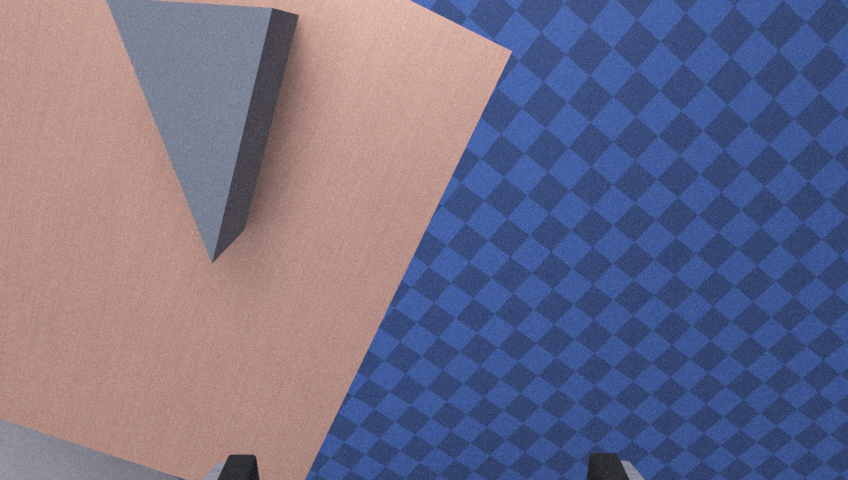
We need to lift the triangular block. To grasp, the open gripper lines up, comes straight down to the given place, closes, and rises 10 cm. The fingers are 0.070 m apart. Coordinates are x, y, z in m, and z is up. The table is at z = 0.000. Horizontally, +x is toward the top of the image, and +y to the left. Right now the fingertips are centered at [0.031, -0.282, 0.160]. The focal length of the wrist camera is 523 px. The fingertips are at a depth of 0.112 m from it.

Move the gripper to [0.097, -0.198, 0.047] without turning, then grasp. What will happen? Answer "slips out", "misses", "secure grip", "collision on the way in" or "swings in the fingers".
misses
